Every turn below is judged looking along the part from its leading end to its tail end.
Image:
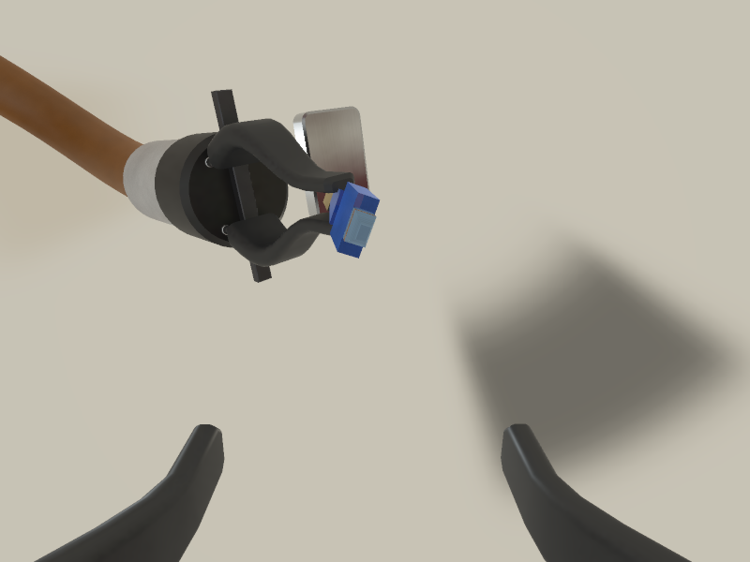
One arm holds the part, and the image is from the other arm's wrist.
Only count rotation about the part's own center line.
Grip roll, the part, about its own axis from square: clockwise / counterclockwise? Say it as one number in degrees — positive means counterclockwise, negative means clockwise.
-27
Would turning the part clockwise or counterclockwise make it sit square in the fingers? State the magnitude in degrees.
Counterclockwise, 27°
